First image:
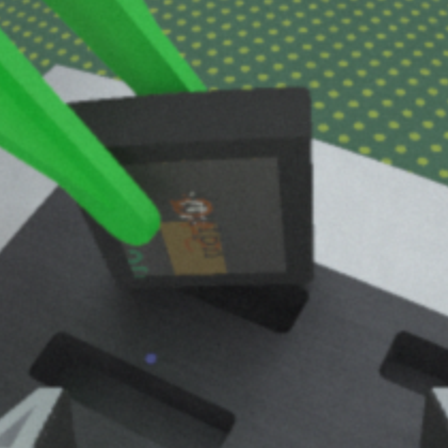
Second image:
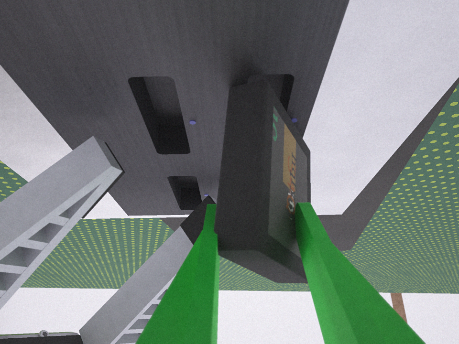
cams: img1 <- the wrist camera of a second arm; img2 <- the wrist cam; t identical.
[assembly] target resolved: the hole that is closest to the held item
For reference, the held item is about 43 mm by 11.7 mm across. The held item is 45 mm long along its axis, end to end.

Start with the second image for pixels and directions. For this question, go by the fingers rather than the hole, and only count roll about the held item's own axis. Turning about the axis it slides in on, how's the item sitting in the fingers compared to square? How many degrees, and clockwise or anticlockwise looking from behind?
26 degrees anticlockwise
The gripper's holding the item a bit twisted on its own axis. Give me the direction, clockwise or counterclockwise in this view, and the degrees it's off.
Counterclockwise, 26°
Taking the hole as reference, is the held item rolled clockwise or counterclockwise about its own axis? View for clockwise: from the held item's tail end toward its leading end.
counterclockwise
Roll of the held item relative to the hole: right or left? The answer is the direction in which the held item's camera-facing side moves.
left
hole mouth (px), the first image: (208, 276)
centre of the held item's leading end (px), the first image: (213, 262)
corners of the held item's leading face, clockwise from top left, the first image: (120, 244), (313, 237), (314, 283), (114, 289)
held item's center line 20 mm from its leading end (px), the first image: (200, 206)
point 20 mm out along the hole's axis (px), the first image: (199, 214)
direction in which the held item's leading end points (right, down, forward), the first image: [0.09, 0.44, 0.89]
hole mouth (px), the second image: (265, 120)
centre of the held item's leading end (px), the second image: (274, 124)
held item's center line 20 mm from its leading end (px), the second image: (272, 182)
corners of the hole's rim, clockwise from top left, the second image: (248, 74), (295, 73), (277, 152), (243, 153)
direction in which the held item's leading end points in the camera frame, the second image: [0.09, -0.90, 0.42]
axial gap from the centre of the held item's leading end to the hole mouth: 1.5 mm
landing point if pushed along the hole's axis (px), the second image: (274, 120)
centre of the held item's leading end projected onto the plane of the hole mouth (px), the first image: (214, 267)
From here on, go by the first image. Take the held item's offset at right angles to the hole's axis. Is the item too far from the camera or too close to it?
Too far from the camera, by 2.3 mm.
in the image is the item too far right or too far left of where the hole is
too far right
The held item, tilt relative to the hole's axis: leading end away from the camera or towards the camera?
away
